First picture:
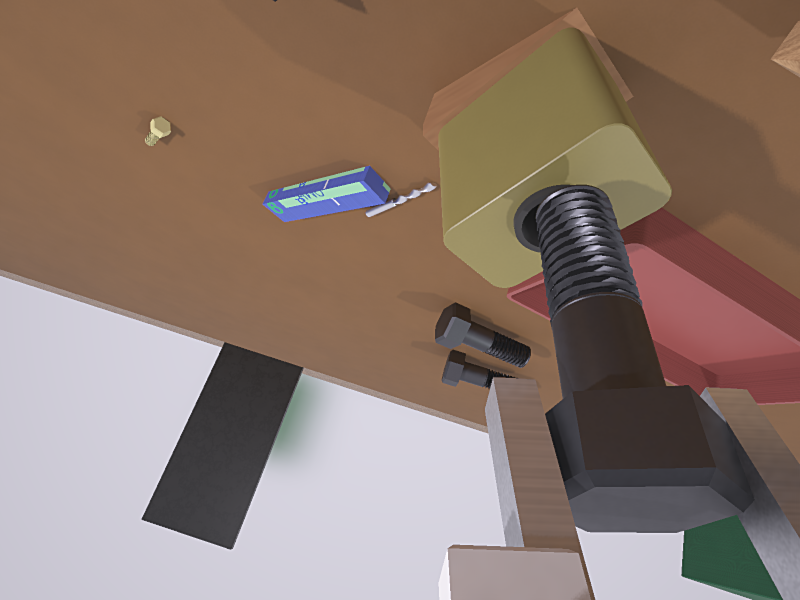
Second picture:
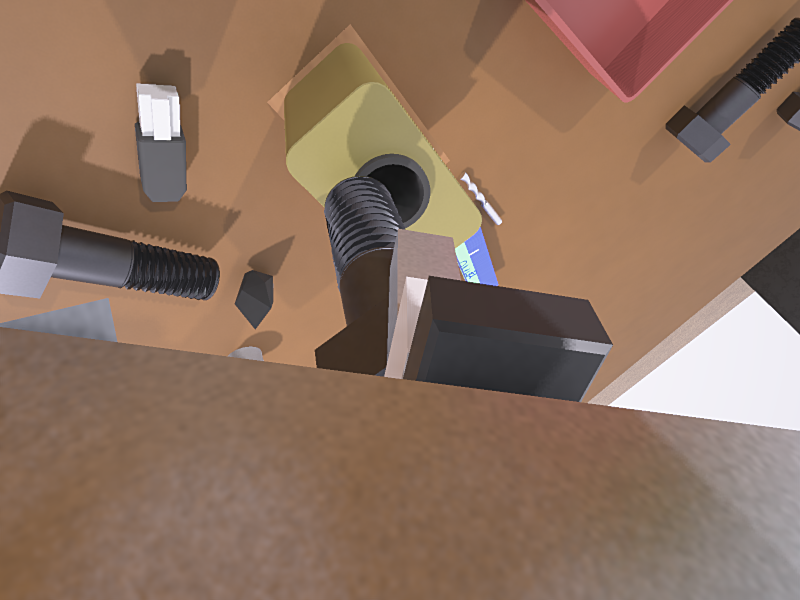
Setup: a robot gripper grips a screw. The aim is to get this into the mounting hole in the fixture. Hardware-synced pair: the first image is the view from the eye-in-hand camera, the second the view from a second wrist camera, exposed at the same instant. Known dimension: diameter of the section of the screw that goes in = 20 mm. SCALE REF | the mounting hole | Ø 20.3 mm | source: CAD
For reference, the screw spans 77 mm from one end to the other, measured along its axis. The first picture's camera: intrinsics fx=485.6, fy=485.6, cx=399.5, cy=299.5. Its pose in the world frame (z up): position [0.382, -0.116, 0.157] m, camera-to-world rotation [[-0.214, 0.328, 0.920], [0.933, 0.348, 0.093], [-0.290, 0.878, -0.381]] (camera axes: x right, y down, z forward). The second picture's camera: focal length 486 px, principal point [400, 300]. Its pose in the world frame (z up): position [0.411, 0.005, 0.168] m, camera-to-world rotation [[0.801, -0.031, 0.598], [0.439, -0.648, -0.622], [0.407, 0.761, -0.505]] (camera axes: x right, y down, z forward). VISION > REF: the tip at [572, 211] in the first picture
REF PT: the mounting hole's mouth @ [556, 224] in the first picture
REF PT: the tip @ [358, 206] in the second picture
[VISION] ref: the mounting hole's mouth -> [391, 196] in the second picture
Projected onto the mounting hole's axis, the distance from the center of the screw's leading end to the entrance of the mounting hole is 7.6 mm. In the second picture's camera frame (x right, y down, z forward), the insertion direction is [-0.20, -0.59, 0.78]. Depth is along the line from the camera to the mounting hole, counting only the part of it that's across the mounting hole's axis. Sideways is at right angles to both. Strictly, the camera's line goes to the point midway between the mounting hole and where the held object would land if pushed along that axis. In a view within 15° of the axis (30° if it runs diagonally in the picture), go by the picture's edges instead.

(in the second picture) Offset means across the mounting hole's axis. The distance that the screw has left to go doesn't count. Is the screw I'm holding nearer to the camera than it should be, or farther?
It's nearer than it should be.
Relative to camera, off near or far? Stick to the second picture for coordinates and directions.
Near
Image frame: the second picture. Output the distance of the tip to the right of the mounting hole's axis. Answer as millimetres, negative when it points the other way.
-10.1
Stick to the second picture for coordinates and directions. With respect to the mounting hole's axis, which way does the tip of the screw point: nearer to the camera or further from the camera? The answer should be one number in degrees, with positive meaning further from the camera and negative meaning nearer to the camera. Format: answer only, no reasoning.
-3
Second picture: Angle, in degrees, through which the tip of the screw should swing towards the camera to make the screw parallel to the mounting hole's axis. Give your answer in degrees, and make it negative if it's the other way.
-3
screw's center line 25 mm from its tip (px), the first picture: [588, 282]
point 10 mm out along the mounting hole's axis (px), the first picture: [562, 247]
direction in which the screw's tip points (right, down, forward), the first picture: [0.07, -0.78, 0.62]
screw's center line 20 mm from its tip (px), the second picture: [369, 244]
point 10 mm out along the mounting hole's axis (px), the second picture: [397, 211]
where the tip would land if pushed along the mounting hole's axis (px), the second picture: [354, 195]
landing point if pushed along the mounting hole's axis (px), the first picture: [566, 193]
